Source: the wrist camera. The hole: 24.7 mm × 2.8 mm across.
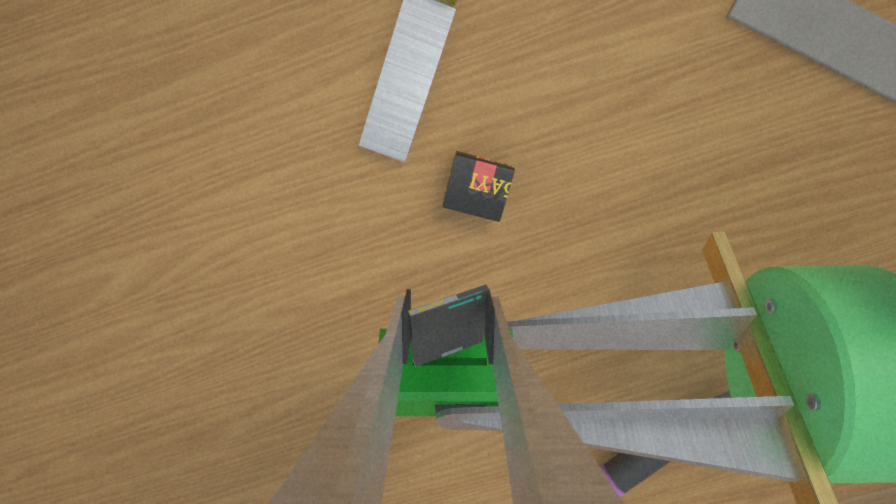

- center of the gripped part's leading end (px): x=448, y=351
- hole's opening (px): x=449, y=361
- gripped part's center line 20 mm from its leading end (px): x=448, y=321
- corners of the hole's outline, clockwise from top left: x=412, y=357, x=486, y=357, x=487, y=365, x=412, y=365
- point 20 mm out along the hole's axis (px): x=450, y=332
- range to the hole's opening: 17.6 cm

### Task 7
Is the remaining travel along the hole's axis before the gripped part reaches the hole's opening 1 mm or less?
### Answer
no
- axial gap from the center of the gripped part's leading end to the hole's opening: 4 mm
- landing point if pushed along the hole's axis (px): x=448, y=356

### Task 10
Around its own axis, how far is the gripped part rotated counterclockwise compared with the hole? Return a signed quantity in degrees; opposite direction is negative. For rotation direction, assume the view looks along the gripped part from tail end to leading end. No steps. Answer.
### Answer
22

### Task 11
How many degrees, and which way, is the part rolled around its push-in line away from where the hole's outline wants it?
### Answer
22° counterclockwise.

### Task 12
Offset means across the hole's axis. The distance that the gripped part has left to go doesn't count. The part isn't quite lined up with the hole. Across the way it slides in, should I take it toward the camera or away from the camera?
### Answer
toward

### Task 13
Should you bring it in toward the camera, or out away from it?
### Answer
In toward the camera

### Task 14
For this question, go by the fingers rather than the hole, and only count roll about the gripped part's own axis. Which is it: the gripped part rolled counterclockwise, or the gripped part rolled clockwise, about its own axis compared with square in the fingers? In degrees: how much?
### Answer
22° counterclockwise

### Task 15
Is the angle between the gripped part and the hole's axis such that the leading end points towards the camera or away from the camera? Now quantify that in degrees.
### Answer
0°

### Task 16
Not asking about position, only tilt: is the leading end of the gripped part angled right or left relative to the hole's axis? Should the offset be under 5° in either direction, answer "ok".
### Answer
ok
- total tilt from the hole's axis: 0°
